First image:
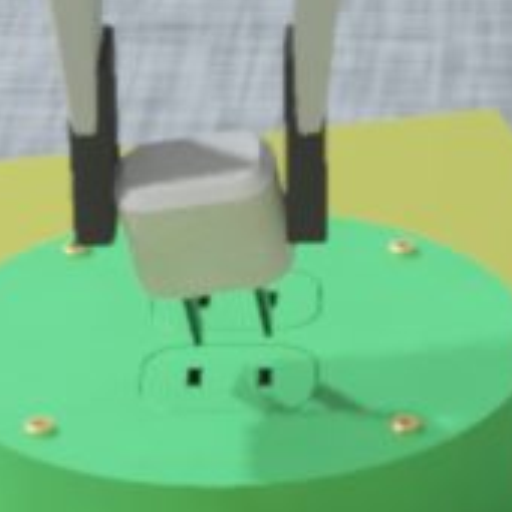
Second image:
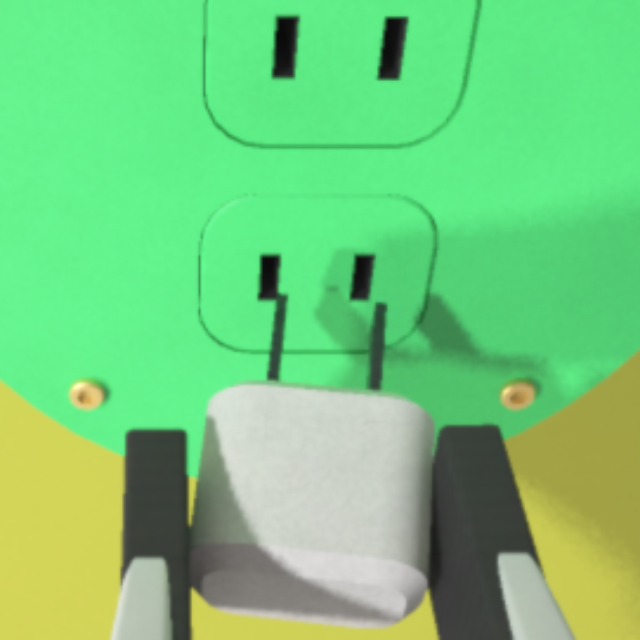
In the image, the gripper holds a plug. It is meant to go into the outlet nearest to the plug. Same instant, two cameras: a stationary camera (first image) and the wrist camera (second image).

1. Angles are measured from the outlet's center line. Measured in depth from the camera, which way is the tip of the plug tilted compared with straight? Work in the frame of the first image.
Away from the camera
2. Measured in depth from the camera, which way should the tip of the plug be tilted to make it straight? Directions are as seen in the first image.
Toward the camera
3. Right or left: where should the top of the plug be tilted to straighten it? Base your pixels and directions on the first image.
right
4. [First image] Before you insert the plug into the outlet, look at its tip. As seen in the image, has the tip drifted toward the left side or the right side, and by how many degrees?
The right side, 9 degrees
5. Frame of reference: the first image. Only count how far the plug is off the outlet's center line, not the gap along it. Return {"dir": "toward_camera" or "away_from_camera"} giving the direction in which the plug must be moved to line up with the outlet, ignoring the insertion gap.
{"dir": "toward_camera"}
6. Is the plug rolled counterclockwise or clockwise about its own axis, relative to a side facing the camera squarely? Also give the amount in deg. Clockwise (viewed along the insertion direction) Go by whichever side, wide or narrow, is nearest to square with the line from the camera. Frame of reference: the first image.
10° clockwise
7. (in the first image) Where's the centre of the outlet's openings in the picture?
(229, 377)
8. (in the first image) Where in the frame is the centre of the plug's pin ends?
(234, 331)
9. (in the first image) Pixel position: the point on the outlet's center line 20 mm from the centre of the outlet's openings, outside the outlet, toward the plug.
(226, 277)
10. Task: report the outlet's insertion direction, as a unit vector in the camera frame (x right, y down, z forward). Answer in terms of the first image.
[-0.02, 0.90, 0.44]
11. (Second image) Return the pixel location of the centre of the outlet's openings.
(315, 277)
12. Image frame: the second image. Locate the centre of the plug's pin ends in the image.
(329, 311)
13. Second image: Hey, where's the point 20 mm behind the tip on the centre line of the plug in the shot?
(317, 441)
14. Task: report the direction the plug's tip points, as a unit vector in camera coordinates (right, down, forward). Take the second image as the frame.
[0.13, -0.88, 0.45]
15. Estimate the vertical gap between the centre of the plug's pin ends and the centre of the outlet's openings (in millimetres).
9
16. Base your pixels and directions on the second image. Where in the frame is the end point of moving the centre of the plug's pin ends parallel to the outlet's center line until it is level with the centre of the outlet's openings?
(323, 272)
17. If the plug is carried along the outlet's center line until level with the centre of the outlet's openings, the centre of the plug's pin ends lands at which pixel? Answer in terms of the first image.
(235, 375)
